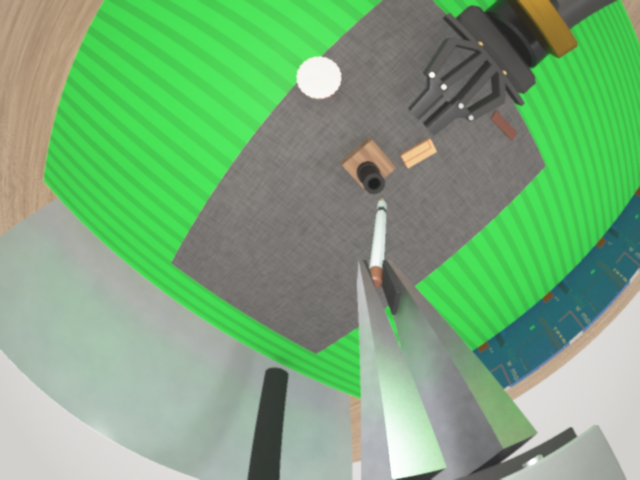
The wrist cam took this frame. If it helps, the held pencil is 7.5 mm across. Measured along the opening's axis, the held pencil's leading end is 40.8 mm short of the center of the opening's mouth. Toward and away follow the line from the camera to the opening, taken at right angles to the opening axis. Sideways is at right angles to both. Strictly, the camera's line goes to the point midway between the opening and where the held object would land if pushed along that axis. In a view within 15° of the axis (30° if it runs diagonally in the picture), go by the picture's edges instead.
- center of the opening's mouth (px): [374, 183]
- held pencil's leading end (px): [382, 196]
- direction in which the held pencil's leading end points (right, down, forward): [0.24, -0.53, 0.81]
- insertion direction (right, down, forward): [0.03, -0.50, 0.87]
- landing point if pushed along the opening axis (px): [374, 182]

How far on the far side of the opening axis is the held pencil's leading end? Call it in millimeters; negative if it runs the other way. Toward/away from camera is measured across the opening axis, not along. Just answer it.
-1

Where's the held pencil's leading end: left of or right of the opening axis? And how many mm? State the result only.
right, 1 mm

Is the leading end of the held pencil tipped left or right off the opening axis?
right

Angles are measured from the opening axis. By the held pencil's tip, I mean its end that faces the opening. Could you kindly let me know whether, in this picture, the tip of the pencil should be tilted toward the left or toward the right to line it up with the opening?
The tip should be tilted toward the left.
